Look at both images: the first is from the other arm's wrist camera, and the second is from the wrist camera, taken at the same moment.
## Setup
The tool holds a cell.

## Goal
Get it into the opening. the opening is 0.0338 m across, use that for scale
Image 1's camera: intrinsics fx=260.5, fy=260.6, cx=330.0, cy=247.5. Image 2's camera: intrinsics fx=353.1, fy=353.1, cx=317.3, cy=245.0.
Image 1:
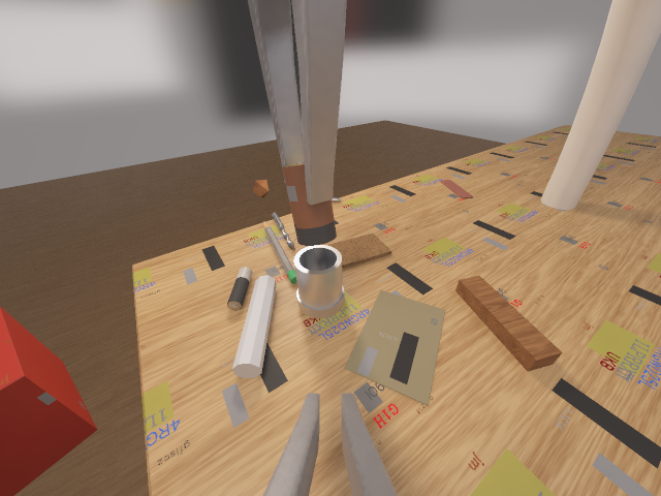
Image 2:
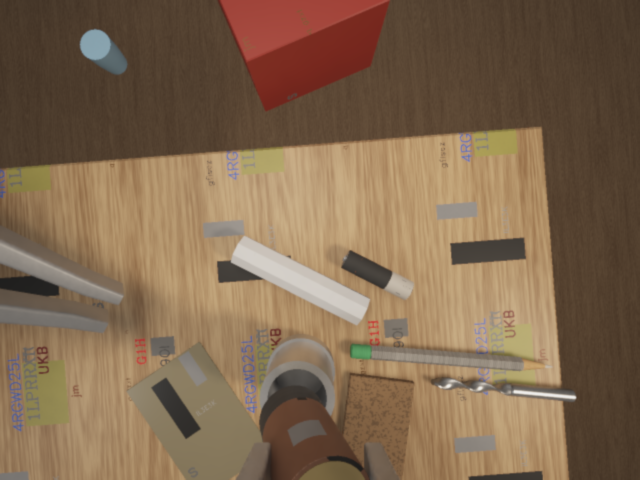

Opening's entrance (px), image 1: [318, 258]
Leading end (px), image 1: [317, 238]
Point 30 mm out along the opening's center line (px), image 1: [315, 229]
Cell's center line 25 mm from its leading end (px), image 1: [312, 209]
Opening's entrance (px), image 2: [297, 398]
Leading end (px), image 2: [291, 417]
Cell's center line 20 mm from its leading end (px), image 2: [300, 439]
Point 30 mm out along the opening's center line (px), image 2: [293, 425]
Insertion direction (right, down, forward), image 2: [0.00, 0.00, 1.00]
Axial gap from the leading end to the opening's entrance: 22 mm
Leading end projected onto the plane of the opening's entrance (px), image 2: [294, 398]
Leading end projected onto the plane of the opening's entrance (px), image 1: [318, 259]
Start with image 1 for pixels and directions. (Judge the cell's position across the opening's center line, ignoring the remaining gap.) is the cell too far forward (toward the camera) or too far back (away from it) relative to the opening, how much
too far forward, 1 mm
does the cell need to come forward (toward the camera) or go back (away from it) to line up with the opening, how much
back, 1 mm
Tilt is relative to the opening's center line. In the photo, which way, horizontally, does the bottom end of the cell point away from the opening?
Right
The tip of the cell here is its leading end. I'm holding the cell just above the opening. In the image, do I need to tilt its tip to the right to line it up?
No
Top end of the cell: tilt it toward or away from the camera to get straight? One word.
toward
